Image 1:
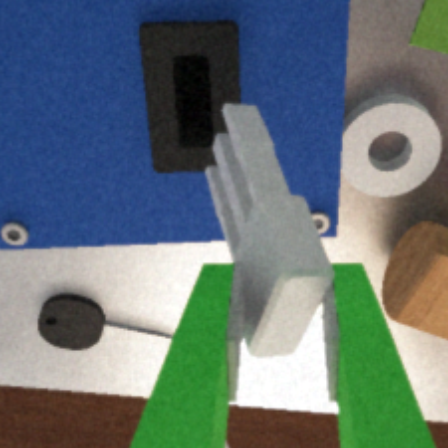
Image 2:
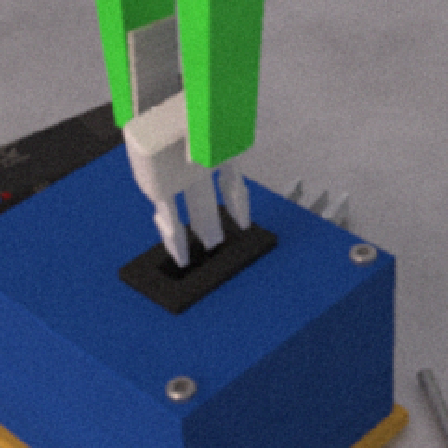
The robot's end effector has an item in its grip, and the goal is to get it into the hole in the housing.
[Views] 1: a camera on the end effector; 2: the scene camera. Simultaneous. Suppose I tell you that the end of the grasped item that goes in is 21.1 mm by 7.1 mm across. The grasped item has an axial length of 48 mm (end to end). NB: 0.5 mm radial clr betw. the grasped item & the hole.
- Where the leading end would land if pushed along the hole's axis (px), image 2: [210, 274]
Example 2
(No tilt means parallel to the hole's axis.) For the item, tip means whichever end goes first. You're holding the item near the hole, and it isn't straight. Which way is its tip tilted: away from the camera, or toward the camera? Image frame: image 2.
away
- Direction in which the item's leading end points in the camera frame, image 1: [-0.26, -0.74, 0.62]
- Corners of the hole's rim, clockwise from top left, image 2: [153, 267], [219, 224], [242, 237], [177, 282]
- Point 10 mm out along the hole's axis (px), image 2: [196, 219]
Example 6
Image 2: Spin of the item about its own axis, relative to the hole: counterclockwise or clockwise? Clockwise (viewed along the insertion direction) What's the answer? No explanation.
Clockwise
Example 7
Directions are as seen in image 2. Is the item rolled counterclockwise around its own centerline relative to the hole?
No
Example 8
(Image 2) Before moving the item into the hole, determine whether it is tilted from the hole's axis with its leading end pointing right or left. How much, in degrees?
Right, 4°
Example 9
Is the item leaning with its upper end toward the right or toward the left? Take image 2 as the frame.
Its upper end is leaning toward the left.
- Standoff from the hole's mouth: 1.17 cm
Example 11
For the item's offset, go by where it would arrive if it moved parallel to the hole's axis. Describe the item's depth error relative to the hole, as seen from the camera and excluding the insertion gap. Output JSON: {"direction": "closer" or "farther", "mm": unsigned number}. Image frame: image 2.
{"direction": "closer", "mm": 8.4}
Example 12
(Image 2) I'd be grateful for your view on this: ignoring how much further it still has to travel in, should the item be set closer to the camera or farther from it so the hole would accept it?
farther
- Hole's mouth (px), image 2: [198, 252]
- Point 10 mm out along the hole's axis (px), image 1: [192, 121]
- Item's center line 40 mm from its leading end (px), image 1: [279, 285]
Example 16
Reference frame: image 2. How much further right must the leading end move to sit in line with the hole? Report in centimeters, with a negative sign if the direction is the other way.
-0.25
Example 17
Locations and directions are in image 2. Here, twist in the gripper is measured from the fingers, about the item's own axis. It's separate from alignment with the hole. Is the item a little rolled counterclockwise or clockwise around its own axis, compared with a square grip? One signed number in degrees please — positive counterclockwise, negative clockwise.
-17
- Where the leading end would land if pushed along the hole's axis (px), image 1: [229, 117]
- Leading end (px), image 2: [207, 235]
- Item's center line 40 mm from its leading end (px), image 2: [187, 133]
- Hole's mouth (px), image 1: [193, 103]
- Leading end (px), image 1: [230, 140]
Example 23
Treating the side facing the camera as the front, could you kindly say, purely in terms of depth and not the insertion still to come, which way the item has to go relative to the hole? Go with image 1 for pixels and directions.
Toward the front
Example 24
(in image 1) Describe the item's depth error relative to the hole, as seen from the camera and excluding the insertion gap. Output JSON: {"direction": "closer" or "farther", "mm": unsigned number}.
{"direction": "farther", "mm": 3.2}
